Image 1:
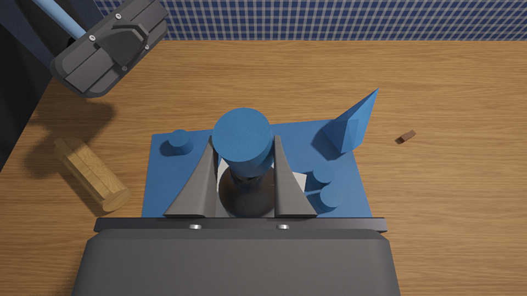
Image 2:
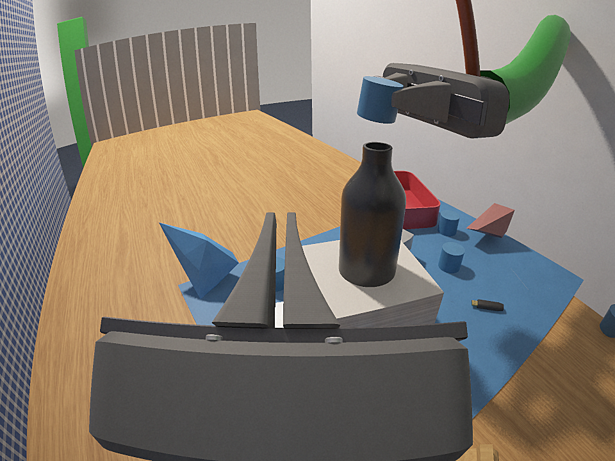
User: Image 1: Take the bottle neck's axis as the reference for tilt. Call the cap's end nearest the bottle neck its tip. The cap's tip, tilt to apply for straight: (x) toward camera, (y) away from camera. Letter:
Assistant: x

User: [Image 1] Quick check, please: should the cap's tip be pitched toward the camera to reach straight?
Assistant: Yes

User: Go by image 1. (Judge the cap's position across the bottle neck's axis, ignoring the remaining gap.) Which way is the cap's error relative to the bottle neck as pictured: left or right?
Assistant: Right

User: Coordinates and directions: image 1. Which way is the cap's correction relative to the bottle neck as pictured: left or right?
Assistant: Left

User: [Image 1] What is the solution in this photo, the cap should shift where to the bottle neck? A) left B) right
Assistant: A

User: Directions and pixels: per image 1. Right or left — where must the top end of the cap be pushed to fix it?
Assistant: It must be pushed to the right.
